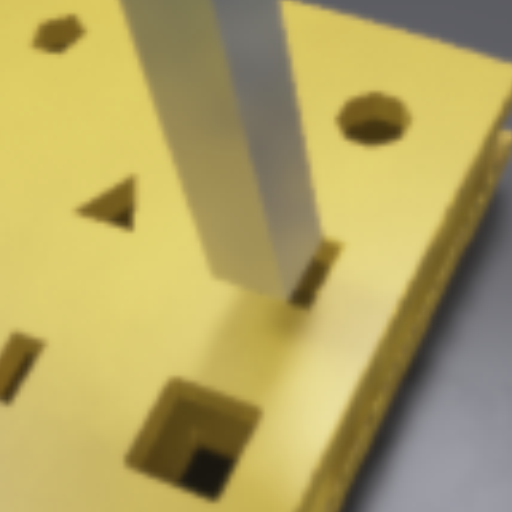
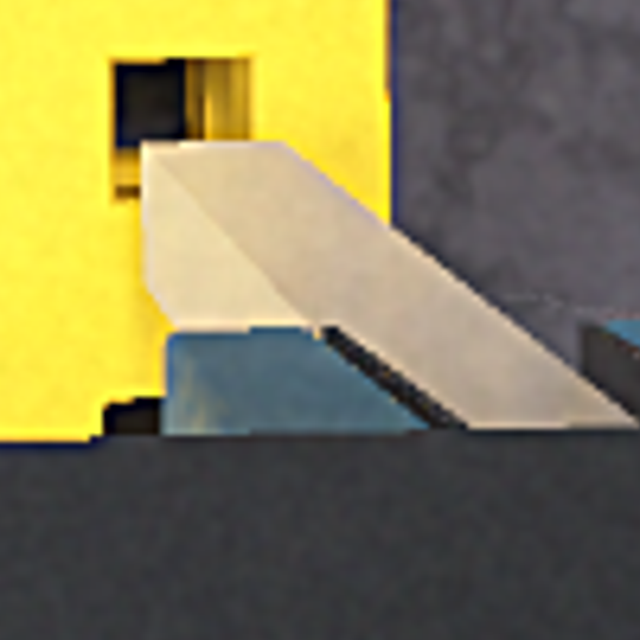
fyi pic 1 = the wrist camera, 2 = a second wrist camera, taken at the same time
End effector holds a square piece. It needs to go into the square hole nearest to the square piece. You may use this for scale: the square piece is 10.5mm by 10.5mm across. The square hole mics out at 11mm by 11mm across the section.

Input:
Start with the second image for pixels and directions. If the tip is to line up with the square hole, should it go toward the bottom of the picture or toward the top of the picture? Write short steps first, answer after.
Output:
Tip at (213, 212), square hole at (184, 129)
Gap along the axis ≈ 7.9 mm
Pushed straight in, it lands at (187, 191)
Its miss has a component of 62.1 px toward the bottom of the picture
Scale that way ≈ 12.77 px/mm
Offset = 62.1 / 12.77 = 4.9 mm
So: Up
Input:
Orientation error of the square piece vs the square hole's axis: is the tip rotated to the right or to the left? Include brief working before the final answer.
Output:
Tip at (213, 212)
30 mm back along its center line: (311, 316)
If it were straight, that would be at (338, 310)
The difference has a component of 27.2 px to the left
At about 16.2 px/mm, that's 27.2 / 16.2 = 1.7 mm
Its back end leans asin(1.7 / 30) = 3° that way, so its tip points to the right
So: Right
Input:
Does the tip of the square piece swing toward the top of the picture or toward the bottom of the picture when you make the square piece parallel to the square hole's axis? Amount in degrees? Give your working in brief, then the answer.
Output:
Tip at (213, 212)
30 mm back along its center line: (311, 316)
If it were straight, that would be at (338, 310)
The difference has a component of 6.2 px toward the bottom of the picture
At about 16.2 px/mm, that's 6.2 / 16.2 = 0.4 mm
Its back end leans asin(0.4 / 30) = 1° that way, so its tip points toward the top of the picture
So: Down, 1 degree
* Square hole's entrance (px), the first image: (289, 262)
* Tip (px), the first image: (268, 257)
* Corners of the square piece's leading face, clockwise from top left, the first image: (250, 215), (323, 236), (286, 302), (212, 278)
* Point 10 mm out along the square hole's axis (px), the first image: (282, 218)
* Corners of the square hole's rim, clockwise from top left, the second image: (112, 61), (252, 57), (255, 198), (115, 201)
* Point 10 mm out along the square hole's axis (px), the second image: (217, 152)
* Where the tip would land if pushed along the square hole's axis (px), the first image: (273, 291)
